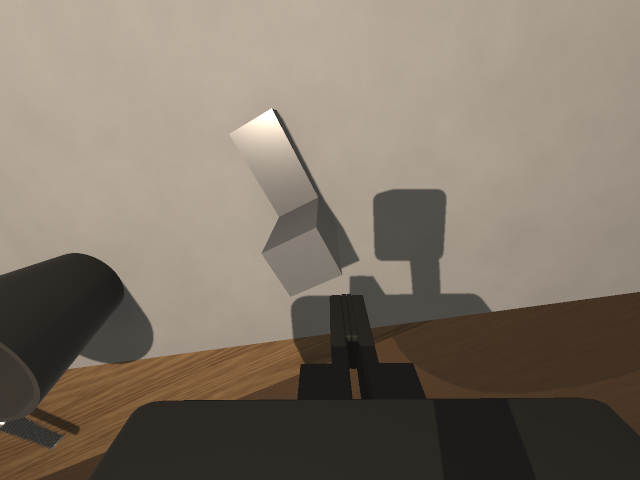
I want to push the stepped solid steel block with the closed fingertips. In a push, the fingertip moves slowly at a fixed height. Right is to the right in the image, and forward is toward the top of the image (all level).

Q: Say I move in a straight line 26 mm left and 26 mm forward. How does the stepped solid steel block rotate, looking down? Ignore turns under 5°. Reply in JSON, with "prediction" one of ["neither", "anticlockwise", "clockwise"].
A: {"prediction": "clockwise"}

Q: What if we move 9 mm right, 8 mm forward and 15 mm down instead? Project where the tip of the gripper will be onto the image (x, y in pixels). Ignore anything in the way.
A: (360, 279)

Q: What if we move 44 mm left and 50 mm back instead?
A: (268, 376)

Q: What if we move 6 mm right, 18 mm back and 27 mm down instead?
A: (350, 304)

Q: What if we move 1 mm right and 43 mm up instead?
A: (358, 385)
